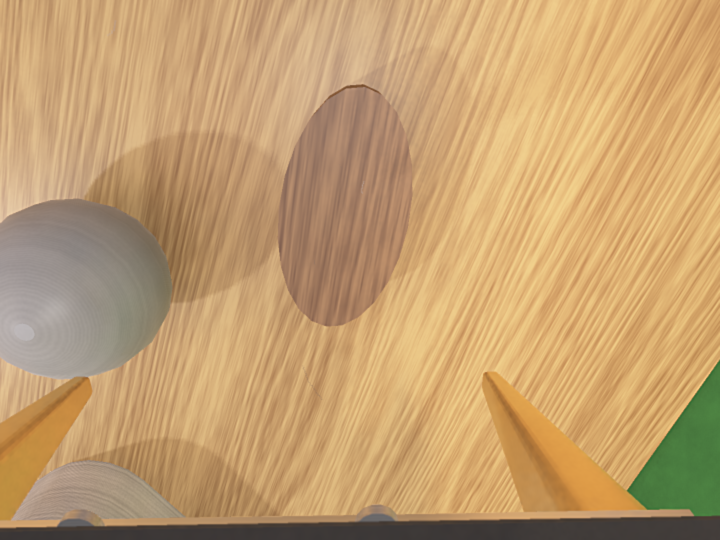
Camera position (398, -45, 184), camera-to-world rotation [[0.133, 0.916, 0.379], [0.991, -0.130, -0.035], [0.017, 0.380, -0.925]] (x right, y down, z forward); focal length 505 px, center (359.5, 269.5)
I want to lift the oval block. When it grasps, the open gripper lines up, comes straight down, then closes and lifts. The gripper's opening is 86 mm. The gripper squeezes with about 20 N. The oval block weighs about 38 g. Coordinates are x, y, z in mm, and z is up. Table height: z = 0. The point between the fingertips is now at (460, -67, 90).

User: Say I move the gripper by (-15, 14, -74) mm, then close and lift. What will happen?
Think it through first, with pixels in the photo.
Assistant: Open fingertips: (219, 217) and (469, 215)
Their height above the table: 16 mm
Way in: clear.
The fingers overlap it by 7 mm from their tips.
Width at the pads: 43 mm
Once gripped, the pads press on it about 5° from head-on.
Weight: about 38 g
Center of mass: (344, 208), 2 mm horizontally from the middle of where it's gripped
The pads can hold that.
Answer: It's held firmly, and lifts cleanly.

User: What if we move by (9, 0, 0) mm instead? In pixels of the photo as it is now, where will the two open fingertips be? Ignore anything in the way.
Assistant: (103, 416) and (483, 411)
